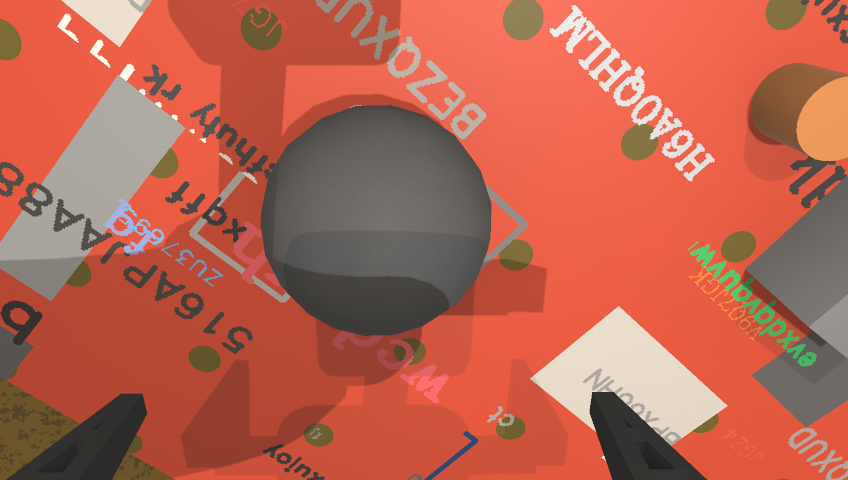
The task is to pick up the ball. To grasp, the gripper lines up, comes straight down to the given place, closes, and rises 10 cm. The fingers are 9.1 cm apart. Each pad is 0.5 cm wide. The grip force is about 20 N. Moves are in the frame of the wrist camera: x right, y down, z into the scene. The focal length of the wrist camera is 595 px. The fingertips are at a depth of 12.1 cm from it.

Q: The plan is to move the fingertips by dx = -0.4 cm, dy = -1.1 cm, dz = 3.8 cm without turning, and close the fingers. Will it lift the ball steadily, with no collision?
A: No

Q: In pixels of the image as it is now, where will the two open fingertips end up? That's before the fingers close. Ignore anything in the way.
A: (195, 323) and (534, 322)

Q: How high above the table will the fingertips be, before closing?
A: 4.5 cm

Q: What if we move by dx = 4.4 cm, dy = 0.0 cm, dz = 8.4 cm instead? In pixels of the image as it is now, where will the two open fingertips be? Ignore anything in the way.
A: (387, 336) and (650, 335)

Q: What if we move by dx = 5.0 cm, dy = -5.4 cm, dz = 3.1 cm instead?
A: (398, 160) and (752, 160)

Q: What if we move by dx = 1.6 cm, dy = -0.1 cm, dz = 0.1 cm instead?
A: (224, 395) and (668, 394)
